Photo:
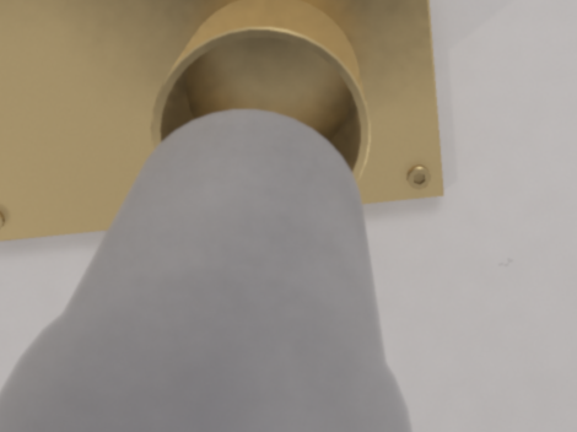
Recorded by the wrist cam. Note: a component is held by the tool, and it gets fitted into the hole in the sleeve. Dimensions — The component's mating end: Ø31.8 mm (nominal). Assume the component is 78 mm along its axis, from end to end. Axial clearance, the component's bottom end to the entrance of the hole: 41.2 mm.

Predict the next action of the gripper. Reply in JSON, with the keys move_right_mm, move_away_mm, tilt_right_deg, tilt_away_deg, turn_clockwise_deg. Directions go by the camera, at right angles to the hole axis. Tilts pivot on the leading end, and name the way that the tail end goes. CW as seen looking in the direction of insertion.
{"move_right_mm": -0.1, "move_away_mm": 0.1, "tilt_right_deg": 0, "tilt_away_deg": 0, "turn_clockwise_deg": 0}

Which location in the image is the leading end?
(246, 222)

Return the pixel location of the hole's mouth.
(261, 135)

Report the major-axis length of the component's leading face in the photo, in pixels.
235 px

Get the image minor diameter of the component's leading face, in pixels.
219 px

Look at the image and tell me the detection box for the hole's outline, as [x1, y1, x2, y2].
[160, 37, 360, 229]

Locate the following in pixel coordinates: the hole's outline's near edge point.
(278, 38)

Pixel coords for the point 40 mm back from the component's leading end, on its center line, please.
(218, 381)

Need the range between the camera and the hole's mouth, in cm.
16.9 cm

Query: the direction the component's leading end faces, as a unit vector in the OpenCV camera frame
[-0.04, -0.22, 0.98]

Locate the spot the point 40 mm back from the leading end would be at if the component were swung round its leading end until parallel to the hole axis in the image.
(218, 381)

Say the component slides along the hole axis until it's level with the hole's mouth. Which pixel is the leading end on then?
(261, 134)

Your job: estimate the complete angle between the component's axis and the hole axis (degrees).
0 degrees
